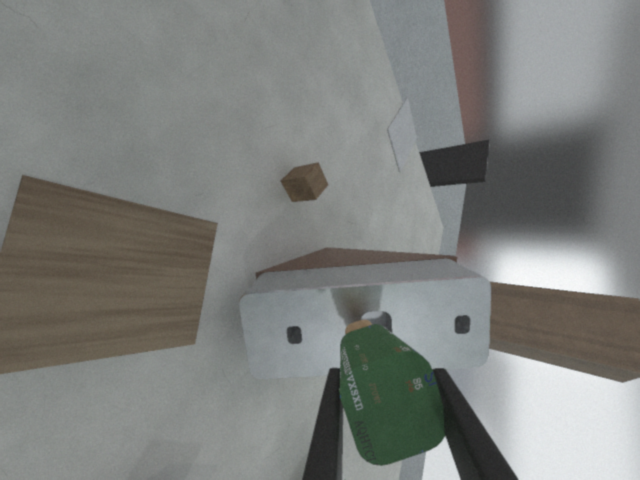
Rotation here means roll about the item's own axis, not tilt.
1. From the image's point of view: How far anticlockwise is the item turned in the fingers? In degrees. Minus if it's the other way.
13
